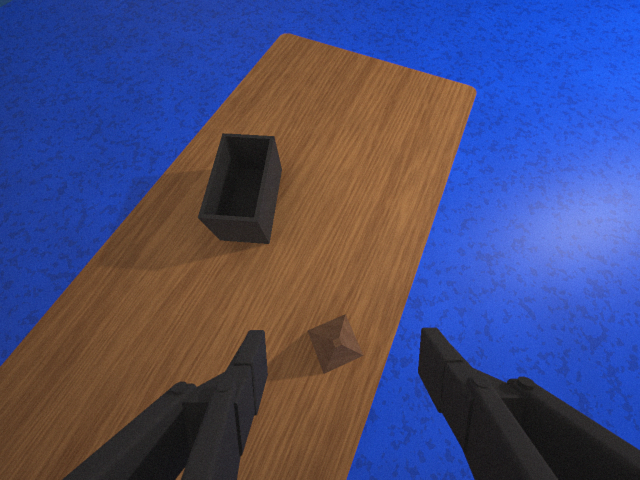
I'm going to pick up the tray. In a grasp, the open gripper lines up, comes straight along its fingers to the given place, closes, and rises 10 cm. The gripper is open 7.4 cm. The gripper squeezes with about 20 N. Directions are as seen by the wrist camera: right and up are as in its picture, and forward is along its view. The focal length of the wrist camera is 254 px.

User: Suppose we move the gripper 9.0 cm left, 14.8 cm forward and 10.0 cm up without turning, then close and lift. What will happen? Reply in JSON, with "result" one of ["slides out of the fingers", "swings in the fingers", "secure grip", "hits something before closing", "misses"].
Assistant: {"result": "secure grip"}

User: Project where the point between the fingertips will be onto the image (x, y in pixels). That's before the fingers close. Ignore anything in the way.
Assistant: [245, 197]
